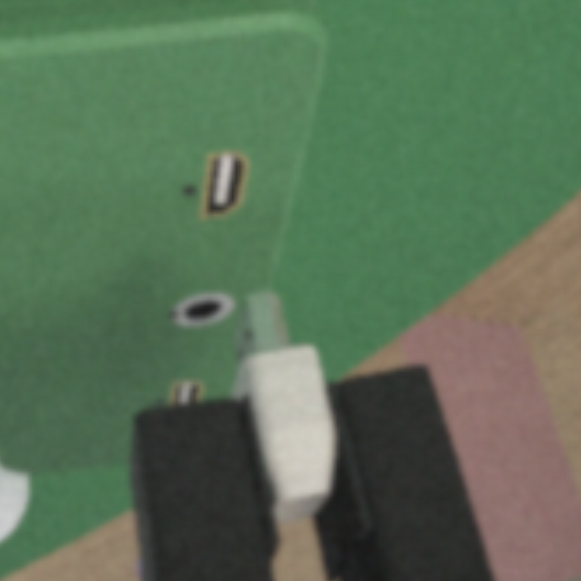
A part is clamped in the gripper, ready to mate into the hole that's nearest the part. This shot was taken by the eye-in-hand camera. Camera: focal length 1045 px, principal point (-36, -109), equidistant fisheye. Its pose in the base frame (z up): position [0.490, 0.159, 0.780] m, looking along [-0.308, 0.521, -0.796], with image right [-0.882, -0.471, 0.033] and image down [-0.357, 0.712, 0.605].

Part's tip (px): (255, 314)
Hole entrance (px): (224, 185)
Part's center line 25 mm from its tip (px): (291, 492)
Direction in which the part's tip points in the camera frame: [-0.04, -0.65, 0.76]
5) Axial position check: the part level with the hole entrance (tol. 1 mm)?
No
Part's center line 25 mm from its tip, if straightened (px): (293, 488)
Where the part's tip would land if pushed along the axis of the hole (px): (224, 185)
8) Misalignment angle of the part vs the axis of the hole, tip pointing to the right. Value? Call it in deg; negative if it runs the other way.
1
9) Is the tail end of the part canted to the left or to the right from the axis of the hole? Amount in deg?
Left, 1°
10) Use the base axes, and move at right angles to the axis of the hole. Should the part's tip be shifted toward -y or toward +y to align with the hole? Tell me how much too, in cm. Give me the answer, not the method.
0.0 cm
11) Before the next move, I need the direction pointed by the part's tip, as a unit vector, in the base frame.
[0.03, -0.05, -1.00]
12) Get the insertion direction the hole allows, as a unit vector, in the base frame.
[0.00, 0.00, -1.00]
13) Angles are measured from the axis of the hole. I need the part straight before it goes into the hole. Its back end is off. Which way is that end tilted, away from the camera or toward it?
Away from the camera.
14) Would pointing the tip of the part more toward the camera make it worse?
Yes
